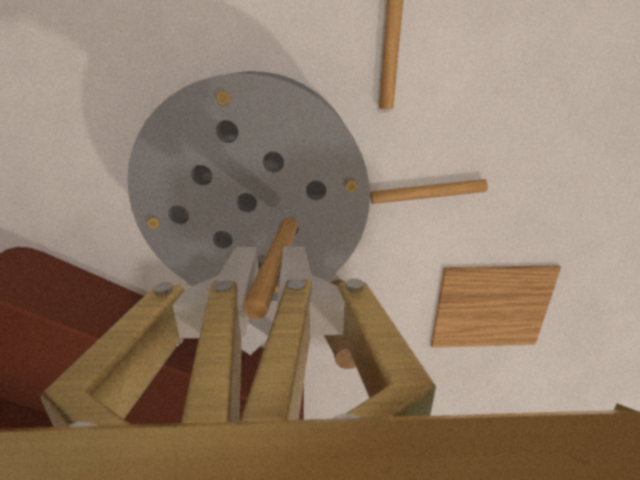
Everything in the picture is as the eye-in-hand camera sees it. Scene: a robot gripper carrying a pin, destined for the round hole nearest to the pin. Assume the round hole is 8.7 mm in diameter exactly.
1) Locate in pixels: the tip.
(289, 224)
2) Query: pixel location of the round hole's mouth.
(288, 228)
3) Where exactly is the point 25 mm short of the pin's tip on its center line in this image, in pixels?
(278, 251)
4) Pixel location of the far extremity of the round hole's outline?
(287, 237)
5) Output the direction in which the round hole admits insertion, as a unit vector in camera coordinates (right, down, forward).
[-0.04, -0.44, 0.90]
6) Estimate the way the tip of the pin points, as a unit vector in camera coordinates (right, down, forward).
[0.08, -0.42, 0.91]
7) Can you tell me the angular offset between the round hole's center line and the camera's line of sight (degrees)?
24
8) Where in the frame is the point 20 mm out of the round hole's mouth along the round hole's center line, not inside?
(286, 249)
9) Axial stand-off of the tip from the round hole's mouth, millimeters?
9.7 mm
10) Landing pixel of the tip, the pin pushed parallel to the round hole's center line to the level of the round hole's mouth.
(290, 215)
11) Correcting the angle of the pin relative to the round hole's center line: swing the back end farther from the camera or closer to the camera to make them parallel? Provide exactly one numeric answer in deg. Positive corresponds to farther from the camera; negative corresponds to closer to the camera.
0
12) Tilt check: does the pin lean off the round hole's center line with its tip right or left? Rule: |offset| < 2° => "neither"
right
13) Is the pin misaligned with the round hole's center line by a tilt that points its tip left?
no
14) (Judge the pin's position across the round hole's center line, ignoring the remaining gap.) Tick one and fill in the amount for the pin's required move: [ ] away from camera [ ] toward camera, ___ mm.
Away from camera, 6.1 mm
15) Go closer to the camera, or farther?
Farther.
